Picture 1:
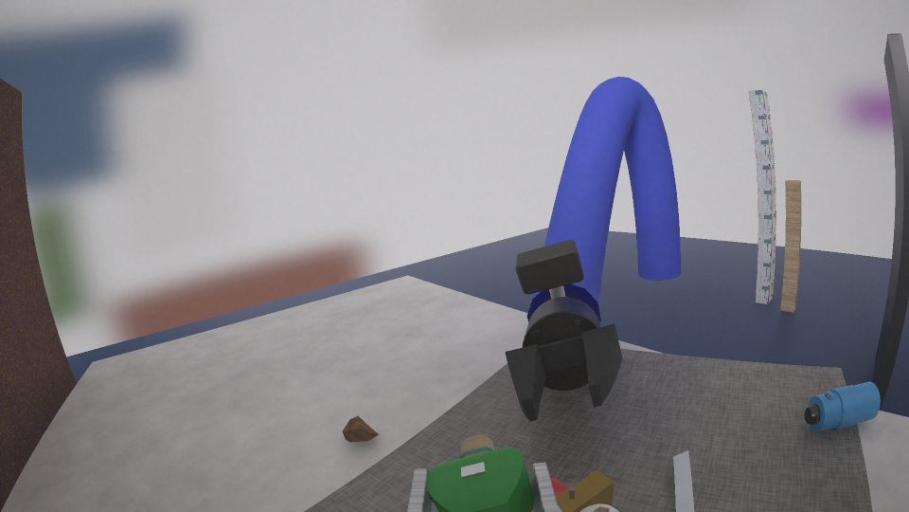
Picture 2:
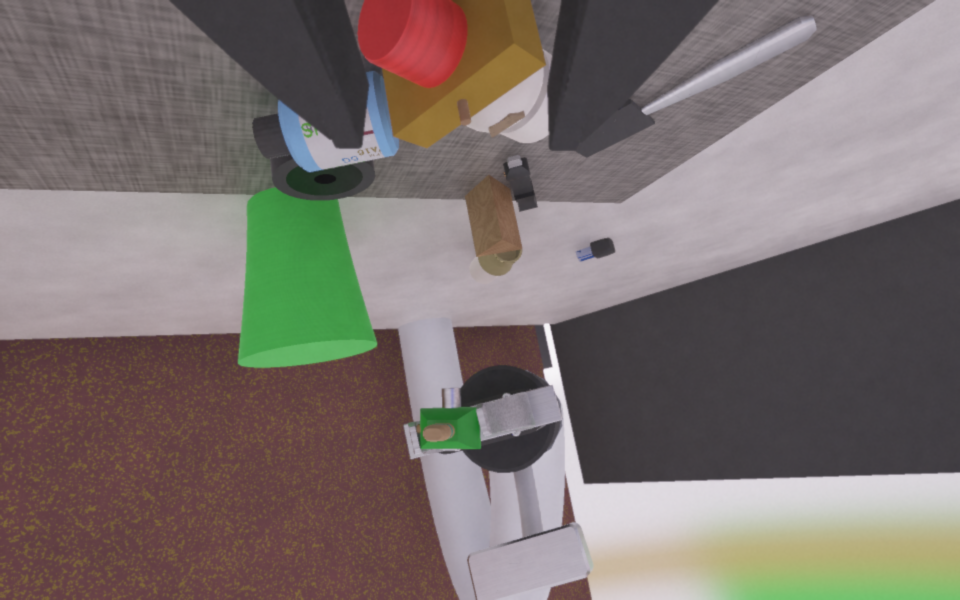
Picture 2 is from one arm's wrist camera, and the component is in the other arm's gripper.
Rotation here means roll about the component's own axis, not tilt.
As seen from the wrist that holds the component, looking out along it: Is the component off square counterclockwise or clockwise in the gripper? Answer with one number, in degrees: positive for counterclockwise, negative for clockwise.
13

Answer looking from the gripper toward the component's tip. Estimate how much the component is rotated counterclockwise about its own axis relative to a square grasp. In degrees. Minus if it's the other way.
13

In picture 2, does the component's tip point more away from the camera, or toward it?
Toward

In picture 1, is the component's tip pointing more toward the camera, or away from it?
Away

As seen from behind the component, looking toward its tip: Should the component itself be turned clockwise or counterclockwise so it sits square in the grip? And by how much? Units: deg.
Clockwise, 13 degrees
